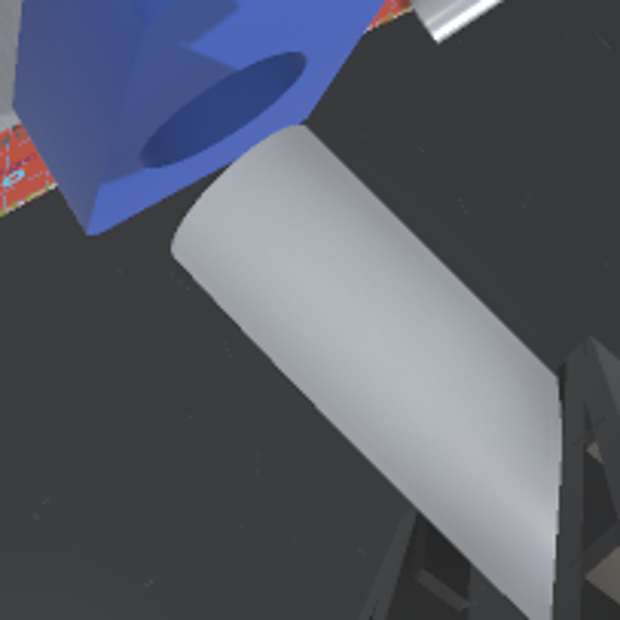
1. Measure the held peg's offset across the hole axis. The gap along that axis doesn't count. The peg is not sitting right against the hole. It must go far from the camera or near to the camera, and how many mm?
Far from the camera, by 3 mm.
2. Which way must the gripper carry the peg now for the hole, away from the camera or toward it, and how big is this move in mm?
Away from the camera, 3 mm.
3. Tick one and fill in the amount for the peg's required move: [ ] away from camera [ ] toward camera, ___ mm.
Away from camera, 3 mm
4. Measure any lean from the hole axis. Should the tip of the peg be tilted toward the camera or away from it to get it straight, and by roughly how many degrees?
Toward the camera, 4.5°
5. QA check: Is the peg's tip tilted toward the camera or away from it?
The tip is tilted 4.5° away from the camera.
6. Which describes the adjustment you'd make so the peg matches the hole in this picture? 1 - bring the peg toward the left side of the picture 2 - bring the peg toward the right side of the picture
2
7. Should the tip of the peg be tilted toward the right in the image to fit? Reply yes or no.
yes
